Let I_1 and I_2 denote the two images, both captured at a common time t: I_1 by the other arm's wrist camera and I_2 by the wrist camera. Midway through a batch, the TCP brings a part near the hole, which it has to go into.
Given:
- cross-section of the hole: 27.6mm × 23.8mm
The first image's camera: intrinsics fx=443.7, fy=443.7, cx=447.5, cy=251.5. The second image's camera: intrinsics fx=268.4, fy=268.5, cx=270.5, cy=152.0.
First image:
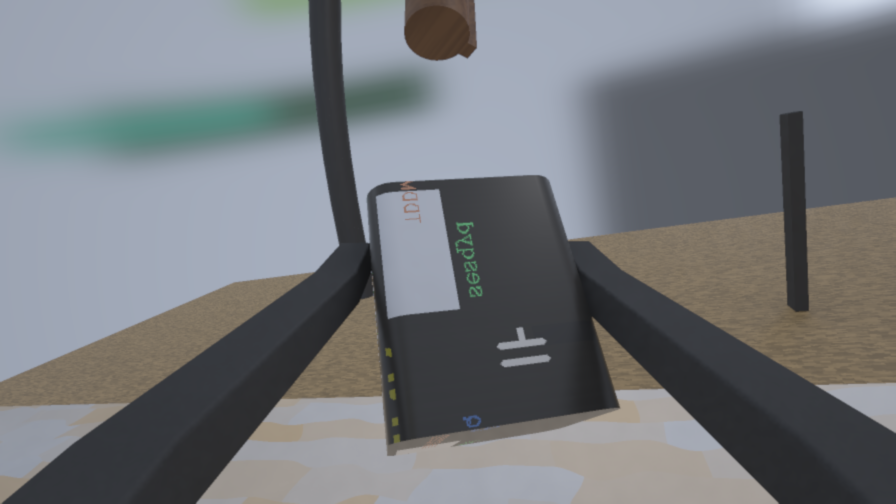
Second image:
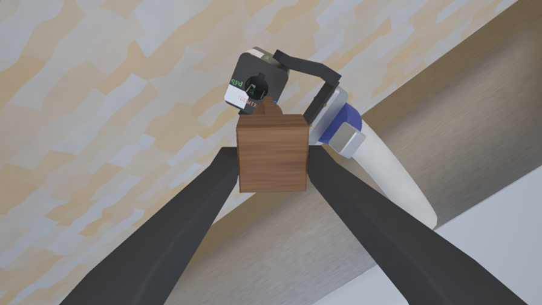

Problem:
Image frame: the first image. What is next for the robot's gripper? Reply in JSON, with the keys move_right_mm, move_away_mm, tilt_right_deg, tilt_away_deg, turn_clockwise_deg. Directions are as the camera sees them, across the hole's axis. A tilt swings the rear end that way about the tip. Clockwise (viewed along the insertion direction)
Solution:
{"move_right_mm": -6.6, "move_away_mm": 18.3, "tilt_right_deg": -8, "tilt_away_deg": 3, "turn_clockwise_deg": 25}
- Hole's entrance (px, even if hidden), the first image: (454, 223)
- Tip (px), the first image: (437, 35)
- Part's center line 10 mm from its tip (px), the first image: (436, 14)
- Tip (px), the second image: (267, 116)
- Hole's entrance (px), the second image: (256, 88)
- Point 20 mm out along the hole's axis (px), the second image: (253, 93)
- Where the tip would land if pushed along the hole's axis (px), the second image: (274, 95)
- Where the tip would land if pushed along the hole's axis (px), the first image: (469, 188)
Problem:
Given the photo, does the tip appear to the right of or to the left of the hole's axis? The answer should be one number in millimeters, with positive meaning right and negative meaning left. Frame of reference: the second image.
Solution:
+18.4
